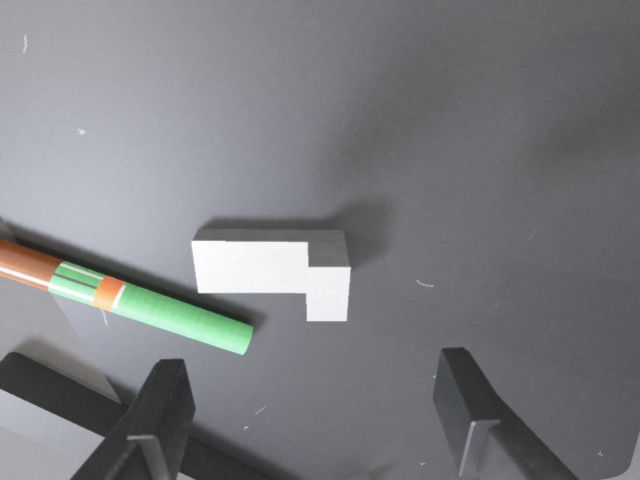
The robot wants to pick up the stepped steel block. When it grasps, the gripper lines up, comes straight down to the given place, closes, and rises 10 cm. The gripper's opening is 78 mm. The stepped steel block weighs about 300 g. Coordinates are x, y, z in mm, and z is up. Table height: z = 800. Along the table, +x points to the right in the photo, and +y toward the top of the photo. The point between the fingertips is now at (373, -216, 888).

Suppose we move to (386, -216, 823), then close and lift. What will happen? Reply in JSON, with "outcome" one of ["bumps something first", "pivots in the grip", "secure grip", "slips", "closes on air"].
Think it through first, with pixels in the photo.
Open fingertips: (253, 271) and (421, 266)
Their height above the table: 23 mm
Way in: clear.
The fingers overlap it by 12 mm from their tips.
Width at the pads: 18 mm
Once gripped, the pads press on it head-on.
Weight: about 300 g
Center of mass: (286, 266), 20 mm horizontally from the middle of where it's gripped
The pads can hold that.
Answer: {"outcome": "secure grip"}
